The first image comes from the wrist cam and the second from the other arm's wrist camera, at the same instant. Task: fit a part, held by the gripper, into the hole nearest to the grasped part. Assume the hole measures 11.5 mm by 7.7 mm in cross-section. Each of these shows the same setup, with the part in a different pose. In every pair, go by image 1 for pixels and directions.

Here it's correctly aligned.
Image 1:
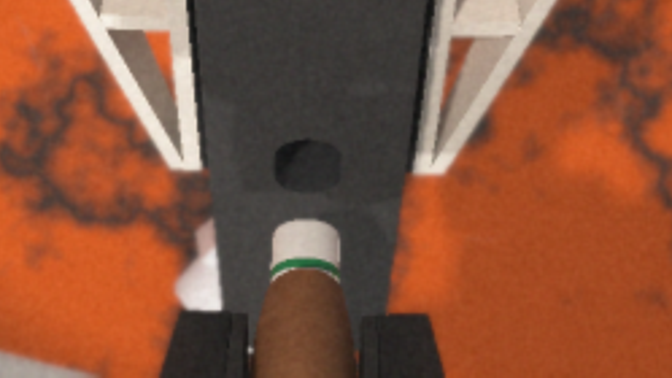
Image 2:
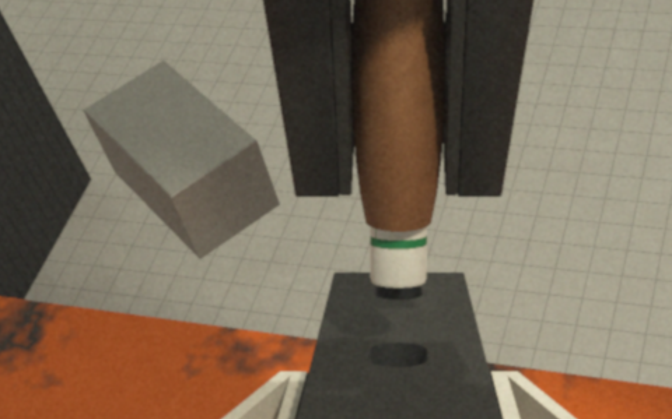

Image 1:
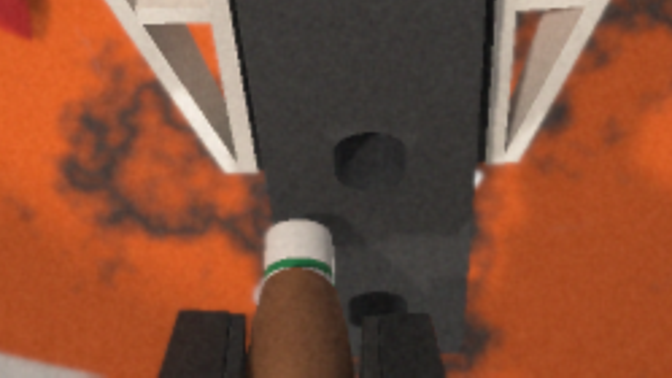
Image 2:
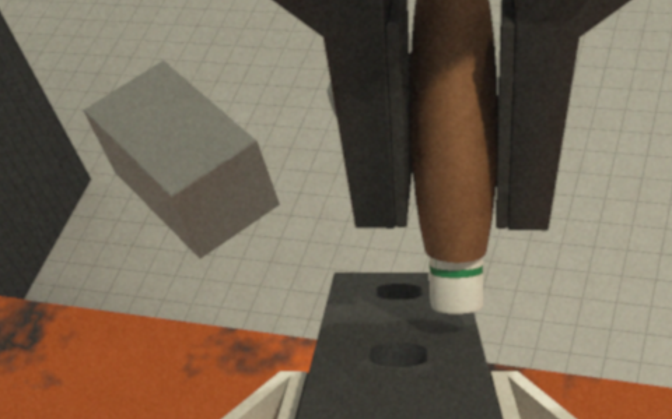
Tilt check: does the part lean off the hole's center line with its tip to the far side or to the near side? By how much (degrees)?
far side, 1°
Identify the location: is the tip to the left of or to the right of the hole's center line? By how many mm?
left, 7.5 mm
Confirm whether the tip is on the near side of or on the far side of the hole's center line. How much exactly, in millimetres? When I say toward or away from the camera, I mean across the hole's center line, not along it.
far side, 9.7 mm
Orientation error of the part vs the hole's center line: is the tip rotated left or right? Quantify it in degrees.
left, 2°
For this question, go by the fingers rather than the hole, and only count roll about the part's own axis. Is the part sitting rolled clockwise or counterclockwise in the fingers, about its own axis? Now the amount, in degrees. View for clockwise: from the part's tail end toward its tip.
counterclockwise, 5°

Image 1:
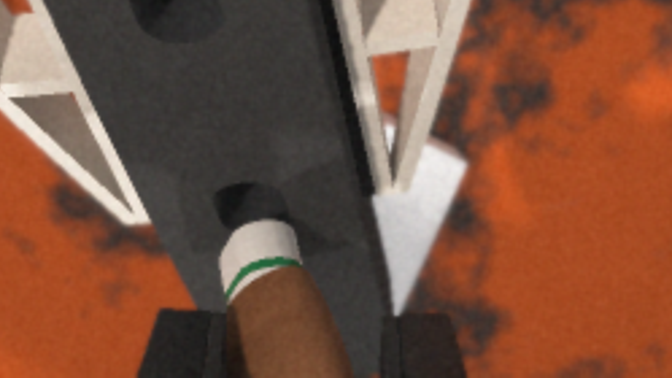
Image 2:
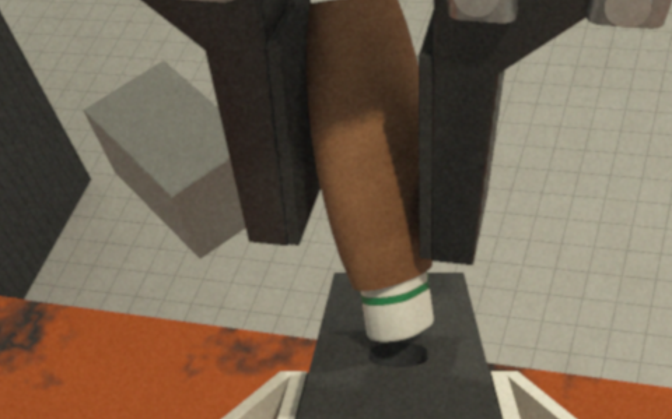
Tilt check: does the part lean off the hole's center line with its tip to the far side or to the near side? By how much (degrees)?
far side, 1°
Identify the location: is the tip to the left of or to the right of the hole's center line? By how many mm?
right, 0.3 mm
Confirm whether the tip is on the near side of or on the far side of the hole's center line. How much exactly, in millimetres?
far side, 4.1 mm
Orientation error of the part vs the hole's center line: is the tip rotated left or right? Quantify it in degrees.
left, 8°
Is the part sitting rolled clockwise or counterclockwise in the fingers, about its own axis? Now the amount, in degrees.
clockwise, 19°

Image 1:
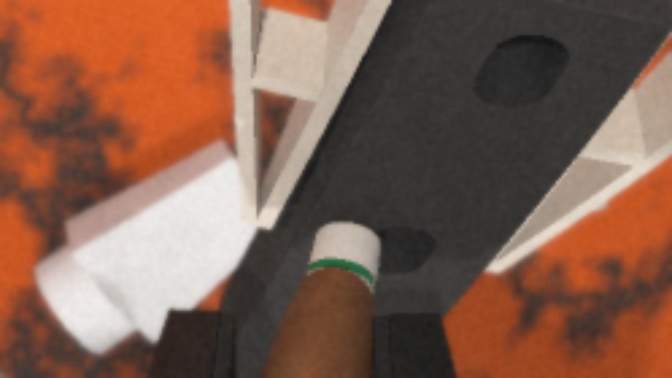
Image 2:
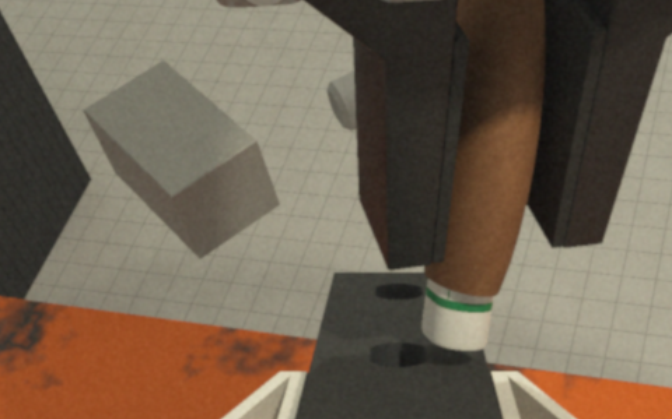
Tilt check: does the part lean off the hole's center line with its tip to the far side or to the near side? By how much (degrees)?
far side, 2°
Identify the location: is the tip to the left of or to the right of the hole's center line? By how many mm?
left, 5.5 mm
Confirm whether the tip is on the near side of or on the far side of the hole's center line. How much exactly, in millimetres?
near side, 6.0 mm
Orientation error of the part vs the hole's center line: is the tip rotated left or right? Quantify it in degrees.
right, 7°
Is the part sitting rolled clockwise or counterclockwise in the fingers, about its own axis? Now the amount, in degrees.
0°
